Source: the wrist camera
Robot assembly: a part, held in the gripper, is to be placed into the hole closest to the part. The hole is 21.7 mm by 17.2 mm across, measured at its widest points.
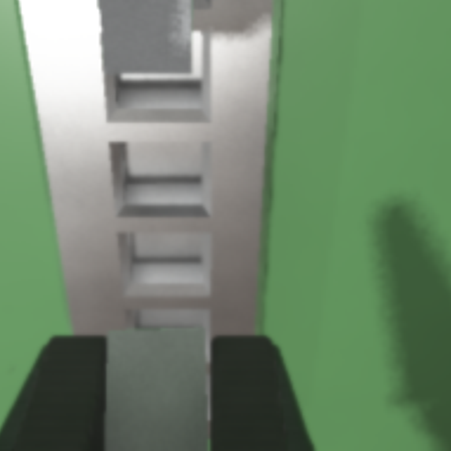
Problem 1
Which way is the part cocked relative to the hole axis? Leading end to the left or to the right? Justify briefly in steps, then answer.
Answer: Leading end at [158, 339]
10 mm back along its center line: [158, 412]
If it were straight, that would be at [155, 405]
The difference has a component of 3.5 px to the right
At about 6.71 px/mm, that's 3.5 / 6.71 = 0.5 mm
Its tail end leans asin(0.5 / 10) = 3° that way, so its leading end points to the left
Answer: left

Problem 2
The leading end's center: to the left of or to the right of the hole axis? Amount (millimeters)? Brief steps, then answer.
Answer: Leading end at [158, 339], hole at [157, 79]
Gap along the axis ≈ 47.5 mm
Pushed straight in, it lands at [168, 103]
Its miss has a component of 12.2 px to the right
Scale that way ≈ 5.09 px/mm
Offset = 12.2 / 5.09 = 2.4 mm
Answer: right, 2.4 mm

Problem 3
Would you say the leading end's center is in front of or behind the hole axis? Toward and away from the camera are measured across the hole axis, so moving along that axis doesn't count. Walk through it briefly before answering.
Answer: Leading end at [158, 339], hole at [157, 79]
Gap along the axis ≈ 47.5 mm
Pushed straight in, it lands at [168, 103]
Its miss has a component of 23.5 px away from the viewer
Scale that way ≈ 3.48 px/mm
Offset = 23.5 / 3.48 = 6.8 mm
Answer: behind

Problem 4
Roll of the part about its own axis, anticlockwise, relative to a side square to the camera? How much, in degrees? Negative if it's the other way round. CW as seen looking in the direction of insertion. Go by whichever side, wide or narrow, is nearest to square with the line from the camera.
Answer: 2

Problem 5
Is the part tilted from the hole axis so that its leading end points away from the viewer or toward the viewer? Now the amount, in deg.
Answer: toward, 20°

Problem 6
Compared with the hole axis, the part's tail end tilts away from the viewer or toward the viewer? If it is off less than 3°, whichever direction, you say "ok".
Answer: away
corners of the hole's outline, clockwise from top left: [109, 39], [201, 39], [201, 116], [116, 116]
